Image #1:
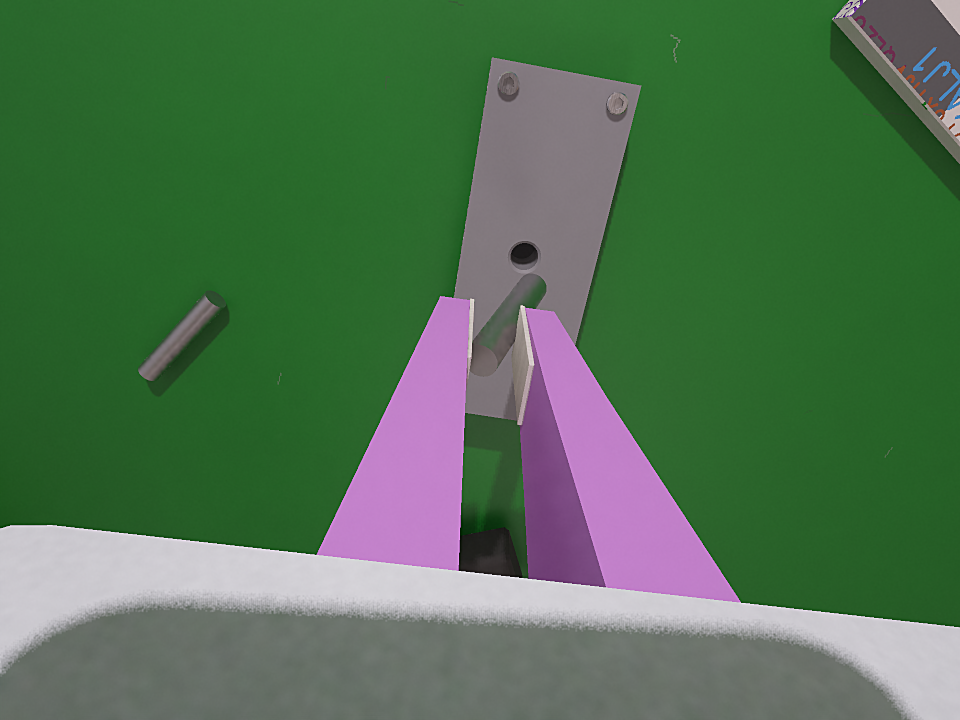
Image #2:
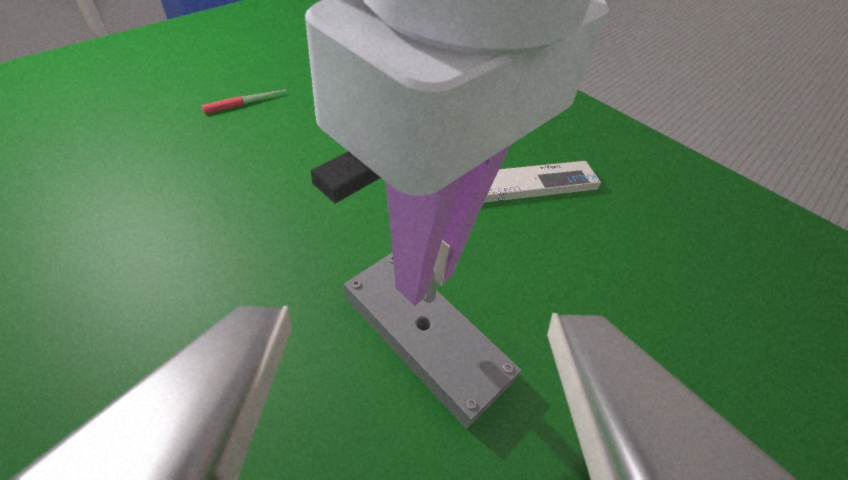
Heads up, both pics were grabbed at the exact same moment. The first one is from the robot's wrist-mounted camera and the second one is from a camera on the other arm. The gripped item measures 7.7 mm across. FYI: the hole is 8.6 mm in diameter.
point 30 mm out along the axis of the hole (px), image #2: [428, 295]
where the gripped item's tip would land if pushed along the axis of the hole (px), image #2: [424, 322]
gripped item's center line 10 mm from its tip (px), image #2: [428, 291]
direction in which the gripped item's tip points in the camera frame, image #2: [0.04, 0.37, 0.93]
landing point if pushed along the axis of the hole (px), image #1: [525, 257]
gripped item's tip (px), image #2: [429, 295]

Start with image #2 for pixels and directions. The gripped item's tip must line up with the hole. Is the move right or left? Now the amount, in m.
0.0002 m left

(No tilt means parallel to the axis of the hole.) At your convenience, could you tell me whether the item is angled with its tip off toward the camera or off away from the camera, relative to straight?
Away

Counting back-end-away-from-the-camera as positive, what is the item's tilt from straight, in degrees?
-20 degrees

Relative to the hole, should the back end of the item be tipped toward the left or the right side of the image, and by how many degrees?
Toward the right side, 4 degrees

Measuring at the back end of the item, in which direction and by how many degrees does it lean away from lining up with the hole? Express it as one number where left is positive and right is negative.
+4°
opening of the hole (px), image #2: [423, 323]
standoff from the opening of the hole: 0.0293 m
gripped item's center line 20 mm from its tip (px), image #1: [509, 319]
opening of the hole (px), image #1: [524, 257]
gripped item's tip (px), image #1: [532, 287]

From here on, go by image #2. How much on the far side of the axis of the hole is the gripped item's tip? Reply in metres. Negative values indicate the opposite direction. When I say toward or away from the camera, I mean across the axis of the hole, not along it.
0.0003
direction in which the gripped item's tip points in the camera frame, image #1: [0.34, -0.48, 0.81]

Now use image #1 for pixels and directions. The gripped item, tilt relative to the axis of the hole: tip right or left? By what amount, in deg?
20° right
